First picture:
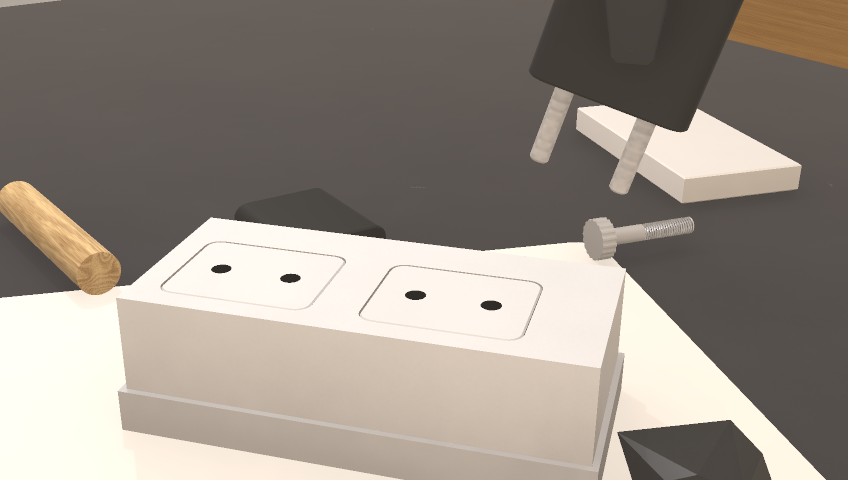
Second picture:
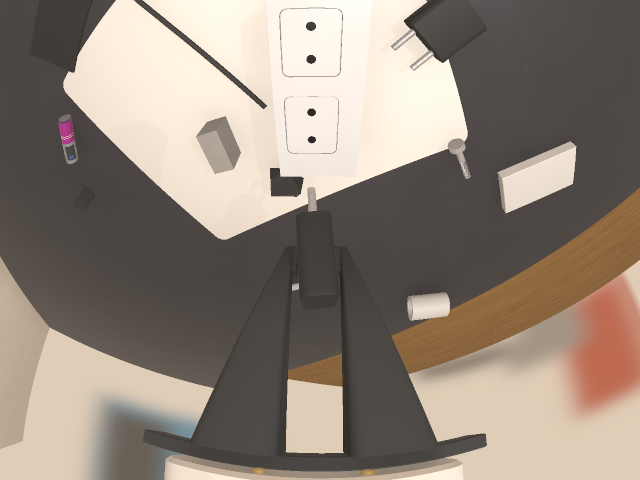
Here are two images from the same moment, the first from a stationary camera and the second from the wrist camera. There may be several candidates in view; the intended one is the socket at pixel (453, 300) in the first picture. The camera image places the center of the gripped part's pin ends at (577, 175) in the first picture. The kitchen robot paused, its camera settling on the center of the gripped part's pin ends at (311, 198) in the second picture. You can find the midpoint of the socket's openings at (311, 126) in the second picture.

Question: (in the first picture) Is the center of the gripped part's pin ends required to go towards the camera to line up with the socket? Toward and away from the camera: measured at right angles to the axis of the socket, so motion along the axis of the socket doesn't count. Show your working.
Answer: The first picture: tip at (577, 175), socket at (453, 300)
The second picture: tip at (311, 198), socket at (311, 126)
Let g be the gap along the axis, d the offset away from the first picture's camera, and s the offset to the right in the first picture
s ≈ 27.6 mm
In the first picture it looks 28.6 mm out along the axis: 0.89 g + 0.46 d - 0.03 s = 28.6
In the second picture it looks 2.4 mm across the axis (right is positive): 0.97 d + 0.24 s = 2.4
Solving: g = 35.3 mm, d = -4.4 mm
Final answer: no
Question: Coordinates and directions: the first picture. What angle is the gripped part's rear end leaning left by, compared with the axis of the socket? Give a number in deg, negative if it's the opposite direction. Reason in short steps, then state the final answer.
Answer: Tip at (577, 175)
20 mm back along its center line: (610, 93)
If it were straight, that would be at (583, 89)
The difference has a component of 27.1 px right
At about 4.65 px/mm, that's 27.1 / 4.65 = 5.8 mm
Its rear end leans asin(5.8 / 20) = 17° that way, so its tip points left
Final answer: -17
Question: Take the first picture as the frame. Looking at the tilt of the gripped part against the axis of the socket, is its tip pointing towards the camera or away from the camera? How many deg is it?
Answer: towards, 2°
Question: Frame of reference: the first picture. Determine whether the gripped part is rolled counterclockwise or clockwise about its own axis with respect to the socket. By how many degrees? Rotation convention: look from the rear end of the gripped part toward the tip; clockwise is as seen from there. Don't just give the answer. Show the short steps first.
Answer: Across its tip, its midline runs from (529, 156) to (626, 194)
Matched to the socket, that would run from (529, 156) to (626, 194)
So it's rolled about 0°
Final answer: 0°
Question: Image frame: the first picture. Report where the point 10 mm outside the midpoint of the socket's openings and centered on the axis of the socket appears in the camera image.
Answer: (453, 263)
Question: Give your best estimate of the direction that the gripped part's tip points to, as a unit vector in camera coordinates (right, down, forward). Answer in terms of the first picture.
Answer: [-0.30, 0.87, 0.38]
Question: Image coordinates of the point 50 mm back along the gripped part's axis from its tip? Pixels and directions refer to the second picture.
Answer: (318, 283)
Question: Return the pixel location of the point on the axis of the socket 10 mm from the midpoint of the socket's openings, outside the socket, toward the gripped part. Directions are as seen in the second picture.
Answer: (311, 133)
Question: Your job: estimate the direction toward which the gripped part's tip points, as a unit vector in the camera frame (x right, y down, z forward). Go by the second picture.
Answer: [-0.08, -0.91, 0.40]
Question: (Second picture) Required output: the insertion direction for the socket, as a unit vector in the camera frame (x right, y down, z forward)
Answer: [0.00, -0.76, 0.65]
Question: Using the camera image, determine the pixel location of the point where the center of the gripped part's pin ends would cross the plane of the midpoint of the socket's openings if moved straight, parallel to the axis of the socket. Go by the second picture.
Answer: (312, 163)
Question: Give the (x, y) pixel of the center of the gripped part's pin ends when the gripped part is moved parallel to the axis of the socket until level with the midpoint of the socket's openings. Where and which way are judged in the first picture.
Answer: (567, 314)
